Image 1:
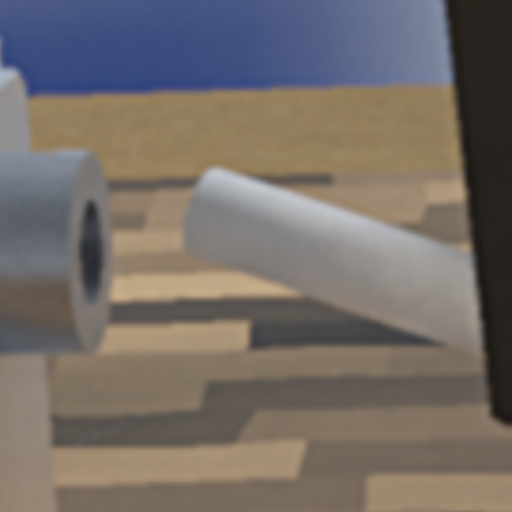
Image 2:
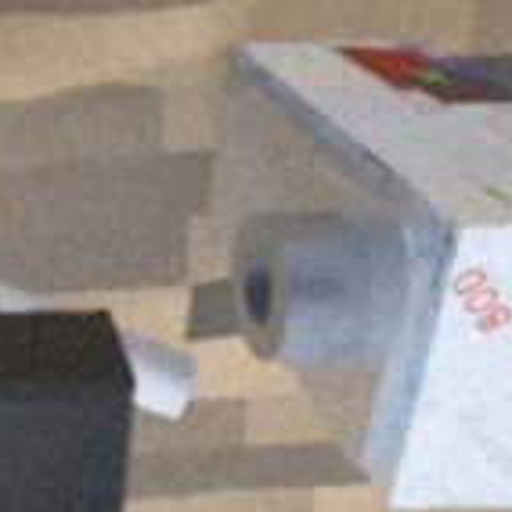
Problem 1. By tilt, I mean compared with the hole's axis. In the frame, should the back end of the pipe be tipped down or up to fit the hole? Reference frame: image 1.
up
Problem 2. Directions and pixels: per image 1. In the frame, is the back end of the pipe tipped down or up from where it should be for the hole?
down
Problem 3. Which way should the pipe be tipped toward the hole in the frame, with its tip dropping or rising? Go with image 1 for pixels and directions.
dropping
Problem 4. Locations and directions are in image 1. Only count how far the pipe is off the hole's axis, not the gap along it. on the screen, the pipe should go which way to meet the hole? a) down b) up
a
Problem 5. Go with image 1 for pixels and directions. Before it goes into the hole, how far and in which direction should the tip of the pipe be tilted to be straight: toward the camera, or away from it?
12° toward the camera
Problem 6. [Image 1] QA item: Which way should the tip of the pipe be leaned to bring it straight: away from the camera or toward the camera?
The tip should be leaned 12° toward the camera.
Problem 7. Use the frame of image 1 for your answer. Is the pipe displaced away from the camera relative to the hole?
Yes
